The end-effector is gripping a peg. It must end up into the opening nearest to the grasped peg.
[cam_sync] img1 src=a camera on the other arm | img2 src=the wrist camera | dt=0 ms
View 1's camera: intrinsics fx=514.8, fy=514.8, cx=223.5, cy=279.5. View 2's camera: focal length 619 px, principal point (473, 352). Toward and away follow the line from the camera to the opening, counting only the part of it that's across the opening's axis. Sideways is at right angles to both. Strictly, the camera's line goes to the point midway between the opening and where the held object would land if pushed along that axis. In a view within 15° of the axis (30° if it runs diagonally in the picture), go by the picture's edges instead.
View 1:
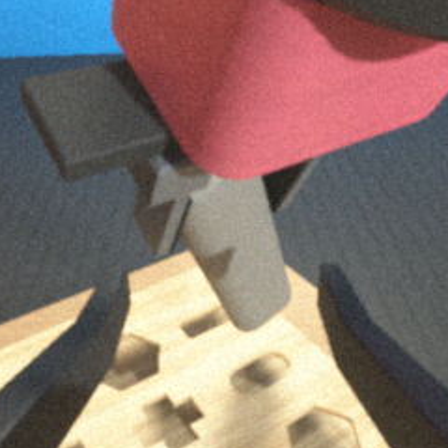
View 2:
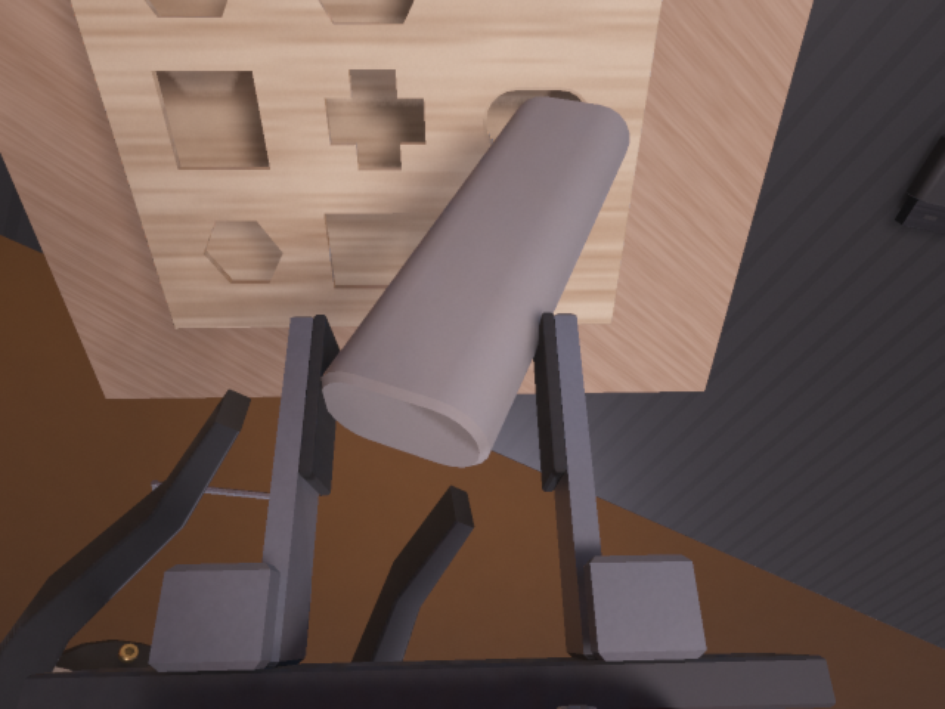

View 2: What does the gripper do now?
Swing the peg's rear end 27.5 degrees right, pivoting on its leading end. Move the peg 7 mm left and 3 mm away from the camera. Then guide it straight in.
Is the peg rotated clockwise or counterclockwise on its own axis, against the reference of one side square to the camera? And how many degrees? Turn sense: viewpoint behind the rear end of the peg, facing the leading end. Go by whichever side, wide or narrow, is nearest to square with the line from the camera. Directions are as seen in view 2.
counterclockwise, 23.8 degrees
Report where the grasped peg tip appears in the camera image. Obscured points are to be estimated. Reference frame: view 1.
(260, 305)
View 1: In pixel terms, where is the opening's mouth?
(259, 371)
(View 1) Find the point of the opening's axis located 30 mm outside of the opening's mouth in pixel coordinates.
(261, 325)
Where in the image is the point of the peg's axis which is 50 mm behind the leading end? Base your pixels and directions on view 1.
(238, 250)
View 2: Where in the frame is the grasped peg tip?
(571, 131)
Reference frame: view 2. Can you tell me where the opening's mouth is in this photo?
(536, 121)
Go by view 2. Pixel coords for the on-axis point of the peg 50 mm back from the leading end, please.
(502, 248)
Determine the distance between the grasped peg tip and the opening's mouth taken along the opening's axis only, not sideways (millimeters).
34 mm
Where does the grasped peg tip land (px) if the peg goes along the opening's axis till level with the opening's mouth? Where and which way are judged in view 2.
(553, 99)
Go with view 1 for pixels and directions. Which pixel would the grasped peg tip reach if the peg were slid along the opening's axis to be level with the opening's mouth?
(259, 358)
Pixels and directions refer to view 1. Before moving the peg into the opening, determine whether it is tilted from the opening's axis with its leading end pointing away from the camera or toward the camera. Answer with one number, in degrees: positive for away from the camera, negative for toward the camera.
25.8
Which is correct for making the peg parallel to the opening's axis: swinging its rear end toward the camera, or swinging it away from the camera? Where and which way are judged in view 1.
away
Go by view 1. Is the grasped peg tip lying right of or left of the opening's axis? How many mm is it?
left, 1 mm
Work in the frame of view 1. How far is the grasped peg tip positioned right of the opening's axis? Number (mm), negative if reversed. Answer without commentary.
-1
